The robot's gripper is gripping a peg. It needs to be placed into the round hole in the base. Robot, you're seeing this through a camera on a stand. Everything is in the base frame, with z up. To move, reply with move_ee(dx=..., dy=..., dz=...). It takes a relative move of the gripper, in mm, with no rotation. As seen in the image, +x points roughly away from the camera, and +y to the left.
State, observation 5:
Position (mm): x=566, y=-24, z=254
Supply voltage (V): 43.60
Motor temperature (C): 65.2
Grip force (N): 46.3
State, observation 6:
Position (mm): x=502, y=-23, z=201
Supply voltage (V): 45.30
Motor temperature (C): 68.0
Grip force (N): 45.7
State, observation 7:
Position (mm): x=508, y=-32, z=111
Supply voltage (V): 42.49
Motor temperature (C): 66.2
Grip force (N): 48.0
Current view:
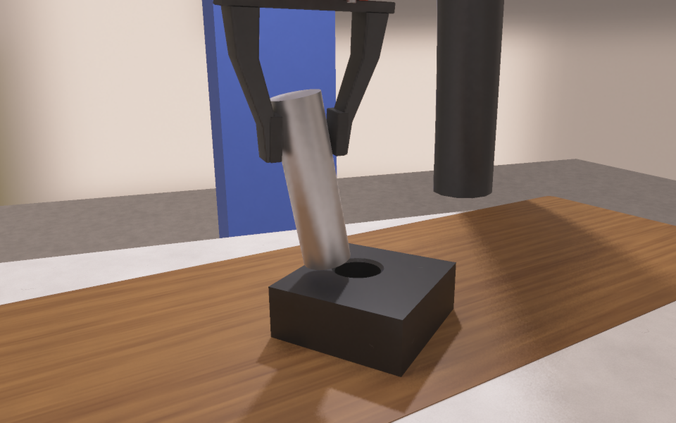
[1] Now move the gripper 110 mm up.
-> move_ee(dx=0, dy=0, dz=110)
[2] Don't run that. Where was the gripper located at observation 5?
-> x=566, y=-24, z=254
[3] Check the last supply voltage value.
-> 42.49 V
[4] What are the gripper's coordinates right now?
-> x=508, y=-32, z=111
